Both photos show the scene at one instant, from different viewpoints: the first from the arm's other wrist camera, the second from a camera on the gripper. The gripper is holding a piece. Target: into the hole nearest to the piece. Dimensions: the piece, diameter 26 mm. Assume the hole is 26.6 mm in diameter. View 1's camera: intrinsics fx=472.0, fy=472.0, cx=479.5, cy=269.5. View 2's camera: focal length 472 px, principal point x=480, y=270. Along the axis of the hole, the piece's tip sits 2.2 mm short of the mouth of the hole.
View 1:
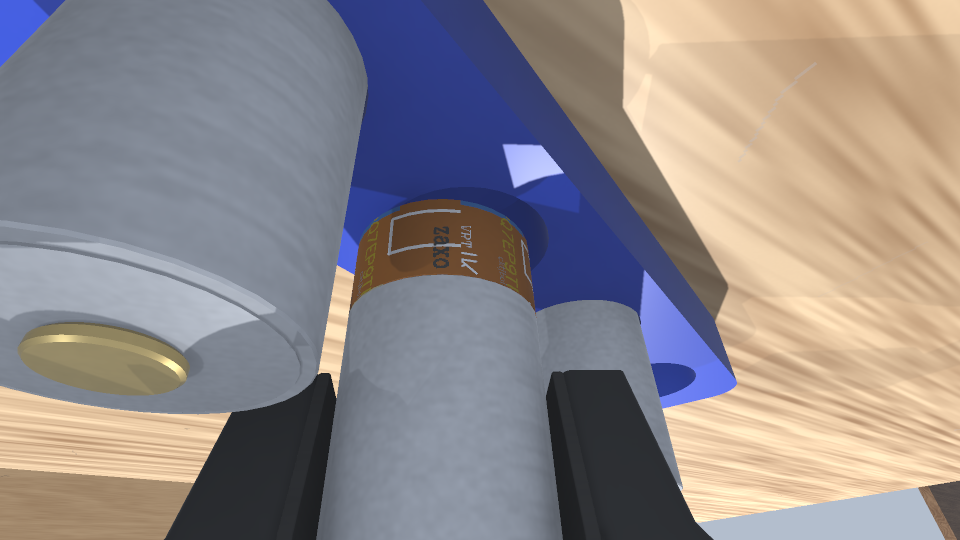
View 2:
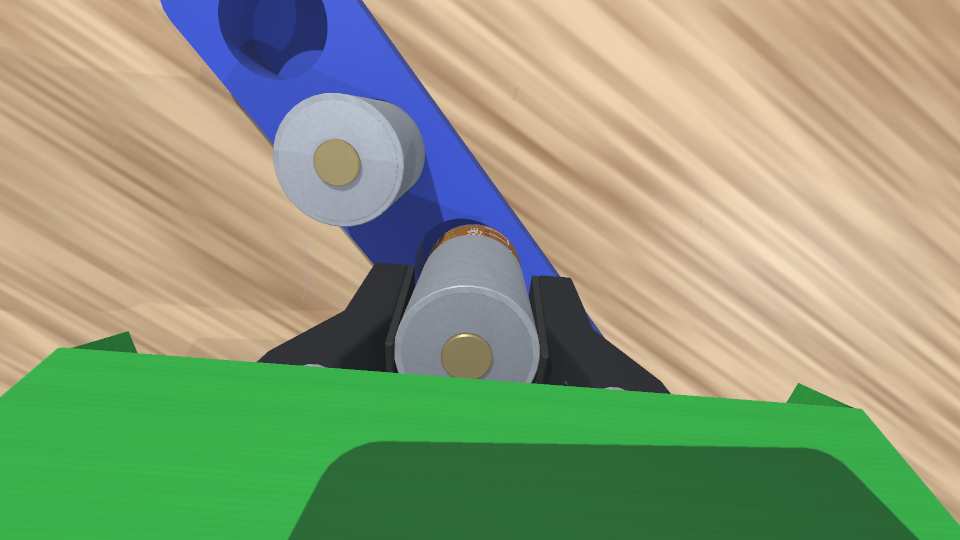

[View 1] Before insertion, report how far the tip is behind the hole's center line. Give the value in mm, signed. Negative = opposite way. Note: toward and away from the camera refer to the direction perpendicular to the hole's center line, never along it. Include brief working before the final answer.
View 1: tip at x=444, y=255, hole at x=465, y=246
View 2: tip at x=473, y=269, hole at x=462, y=264
Let g be the gap along the axis, d the offset away from view 1's camera, and s the offset to the right in view 1
s ≈ -3.3 mm
In view 1 it looks 1.3 mm out along the axis: 0.79 g + 0.62 d + 0.02 s = 1.3
In view 2 it looks 0.8 mm out along the axis: 0.3 g - 0.95 d + 0.11 s = 0.8
Solving: g = 2.2 mm, d = -0.5 mm
So: -0.5
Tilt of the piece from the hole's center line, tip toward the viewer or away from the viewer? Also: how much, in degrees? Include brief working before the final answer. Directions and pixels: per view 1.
Tip at x=444, y=255
30 mm back along its center line: x=442, y=457
If it were straight, that would be at x=442, y=457
The difference has a component of 0.0 px away from the viewer
At about 2.17 px/mm, that's 0.0 / 2.17 = 0.0 mm
Its rear end leans asin(0.0 / 30) = 0° that way
So: 0°
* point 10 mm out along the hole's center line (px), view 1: x=466, y=300
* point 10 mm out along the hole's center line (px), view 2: x=460, y=276
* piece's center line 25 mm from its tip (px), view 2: x=470, y=302
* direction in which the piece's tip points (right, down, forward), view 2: [0.01, -0.30, 0.95]
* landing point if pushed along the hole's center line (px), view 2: x=473, y=267
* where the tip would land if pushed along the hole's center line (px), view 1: x=444, y=244
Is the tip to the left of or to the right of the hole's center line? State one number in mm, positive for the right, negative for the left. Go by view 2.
3.3
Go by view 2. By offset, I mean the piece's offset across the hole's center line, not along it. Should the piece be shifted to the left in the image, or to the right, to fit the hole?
It should be shifted to the left.
